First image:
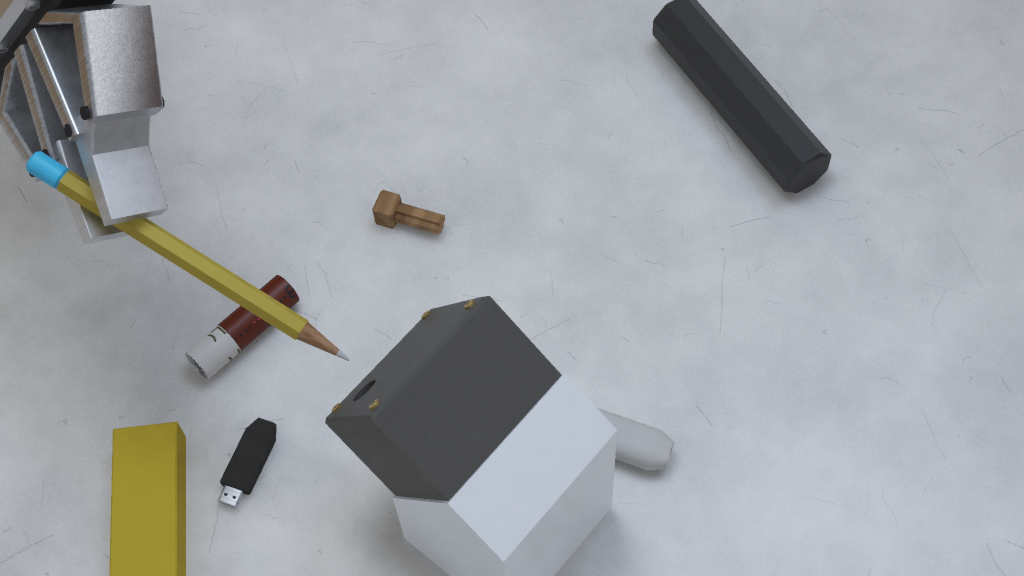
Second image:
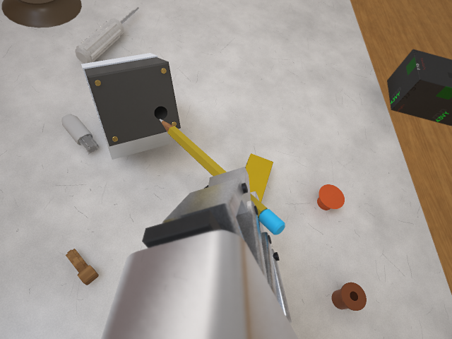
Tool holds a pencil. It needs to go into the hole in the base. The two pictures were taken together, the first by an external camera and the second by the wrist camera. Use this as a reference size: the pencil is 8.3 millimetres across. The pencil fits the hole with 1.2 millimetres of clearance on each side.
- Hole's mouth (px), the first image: (364, 390)
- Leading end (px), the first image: (349, 360)
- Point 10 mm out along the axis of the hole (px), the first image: (344, 370)
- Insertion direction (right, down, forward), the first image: [0.66, 0.73, 0.21]
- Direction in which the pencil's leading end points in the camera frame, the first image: [0.84, 0.54, 0.04]
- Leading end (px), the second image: (159, 119)
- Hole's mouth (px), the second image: (160, 112)
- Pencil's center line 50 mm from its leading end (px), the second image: (195, 152)
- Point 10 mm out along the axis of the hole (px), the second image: (164, 116)
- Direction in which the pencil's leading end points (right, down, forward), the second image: [-0.61, -0.54, 0.59]
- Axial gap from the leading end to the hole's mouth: 10.9 mm
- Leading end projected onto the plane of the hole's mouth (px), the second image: (156, 115)
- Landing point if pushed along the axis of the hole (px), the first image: (370, 382)
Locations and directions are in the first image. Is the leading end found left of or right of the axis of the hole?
Right
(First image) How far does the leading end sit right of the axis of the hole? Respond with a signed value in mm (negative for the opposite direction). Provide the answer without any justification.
3.6
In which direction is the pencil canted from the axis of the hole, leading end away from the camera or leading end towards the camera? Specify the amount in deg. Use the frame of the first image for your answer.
Towards, 11°
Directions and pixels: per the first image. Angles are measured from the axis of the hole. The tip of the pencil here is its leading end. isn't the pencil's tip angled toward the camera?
yes
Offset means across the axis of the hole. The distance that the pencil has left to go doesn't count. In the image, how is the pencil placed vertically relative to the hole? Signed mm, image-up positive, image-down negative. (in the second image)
-1.8 mm
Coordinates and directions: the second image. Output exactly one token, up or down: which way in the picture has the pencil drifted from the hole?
down
